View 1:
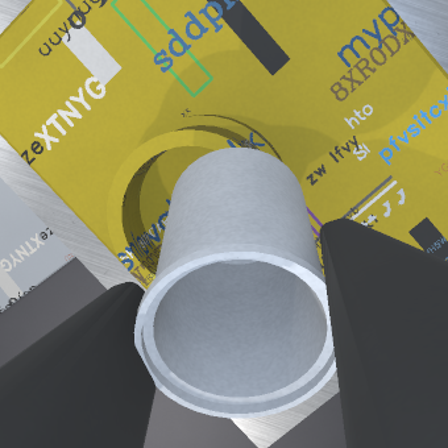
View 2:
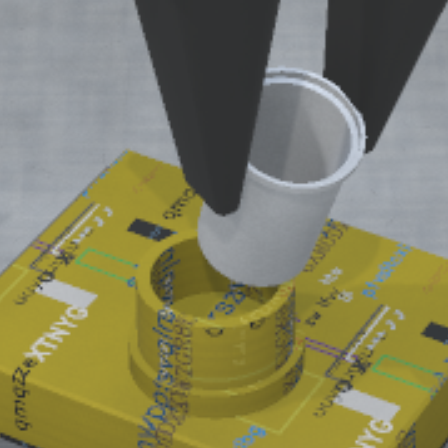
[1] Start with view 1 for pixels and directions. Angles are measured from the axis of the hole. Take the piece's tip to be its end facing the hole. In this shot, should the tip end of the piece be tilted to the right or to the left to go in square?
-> It should be tilted to the right.
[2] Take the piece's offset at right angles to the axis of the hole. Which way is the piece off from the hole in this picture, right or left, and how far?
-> Right, 9.6 mm
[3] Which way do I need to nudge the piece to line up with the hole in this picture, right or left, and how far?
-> Left, 9.6 mm
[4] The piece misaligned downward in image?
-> No
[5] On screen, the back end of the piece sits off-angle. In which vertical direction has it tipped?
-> Down
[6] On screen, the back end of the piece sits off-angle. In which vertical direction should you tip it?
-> Up
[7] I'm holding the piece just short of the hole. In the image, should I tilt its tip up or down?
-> Down
